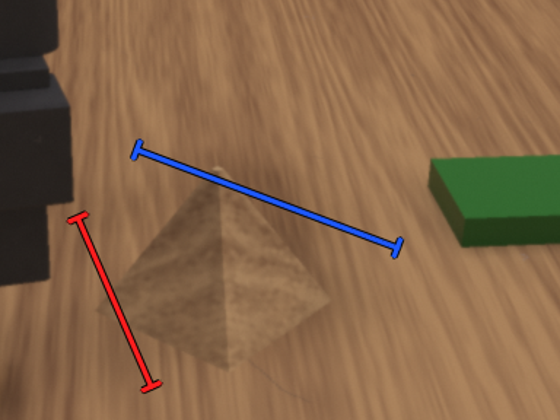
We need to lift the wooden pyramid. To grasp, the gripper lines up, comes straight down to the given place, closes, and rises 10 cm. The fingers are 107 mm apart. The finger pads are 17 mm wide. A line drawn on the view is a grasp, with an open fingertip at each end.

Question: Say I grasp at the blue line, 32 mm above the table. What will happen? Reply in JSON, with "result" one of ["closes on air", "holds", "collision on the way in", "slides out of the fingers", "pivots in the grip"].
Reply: {"result": "closes on air"}
